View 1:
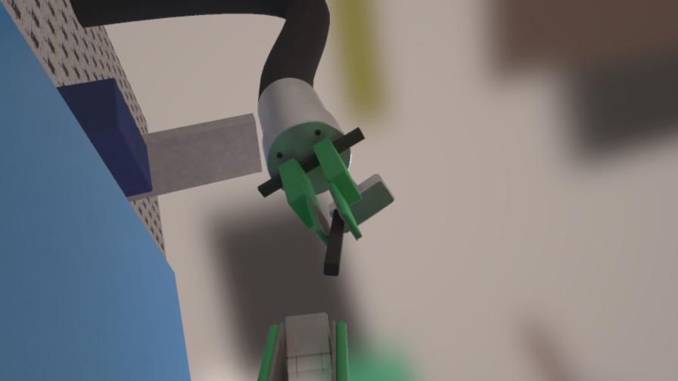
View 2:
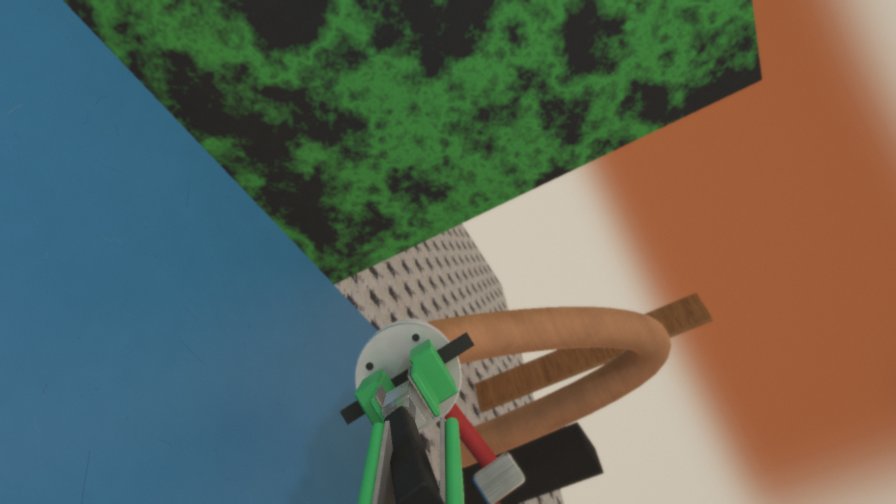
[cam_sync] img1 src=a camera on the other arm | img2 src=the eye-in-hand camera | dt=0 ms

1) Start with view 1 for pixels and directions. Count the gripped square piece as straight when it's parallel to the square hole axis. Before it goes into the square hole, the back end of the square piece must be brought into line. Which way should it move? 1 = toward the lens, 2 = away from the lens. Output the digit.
1

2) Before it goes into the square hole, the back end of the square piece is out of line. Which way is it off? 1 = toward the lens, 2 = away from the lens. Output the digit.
2

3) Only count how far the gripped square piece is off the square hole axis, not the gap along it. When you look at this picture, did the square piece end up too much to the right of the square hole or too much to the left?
right

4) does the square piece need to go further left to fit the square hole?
yes

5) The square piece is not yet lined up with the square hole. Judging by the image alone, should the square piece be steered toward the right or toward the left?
Toward the left

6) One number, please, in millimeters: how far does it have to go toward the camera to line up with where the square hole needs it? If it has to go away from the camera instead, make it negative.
+21.0 mm

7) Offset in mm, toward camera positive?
-21.0 mm

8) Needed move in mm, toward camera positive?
21.0 mm

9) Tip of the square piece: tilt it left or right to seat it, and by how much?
Right by 10°
